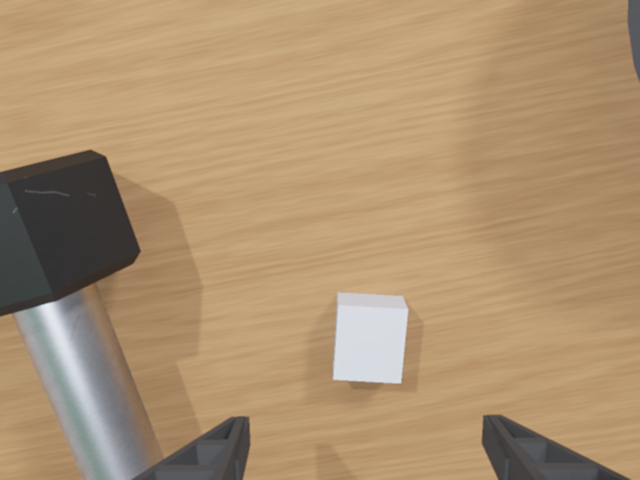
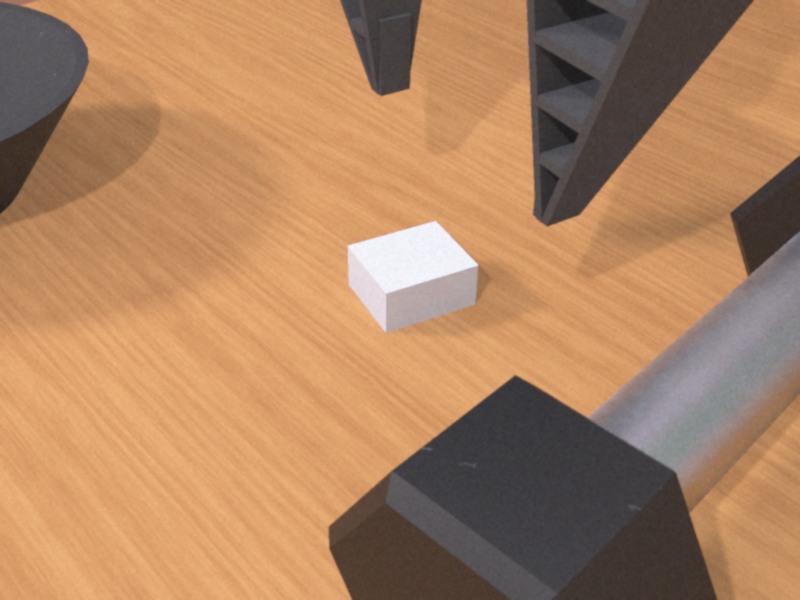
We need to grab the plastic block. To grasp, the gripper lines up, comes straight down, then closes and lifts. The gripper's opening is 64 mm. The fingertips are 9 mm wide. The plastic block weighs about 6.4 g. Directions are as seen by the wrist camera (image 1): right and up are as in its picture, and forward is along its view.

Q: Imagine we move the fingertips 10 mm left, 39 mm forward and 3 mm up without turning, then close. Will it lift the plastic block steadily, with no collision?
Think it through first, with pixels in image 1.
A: Open fingertips: (236, 382) and (421, 381)
Their height above the table: 4 mm
Way in: clear.
The fingers overlap it by 9 mm from their tips.
They meet a corner or a slope.
That's too steep for friction to hold.
Answer: No.
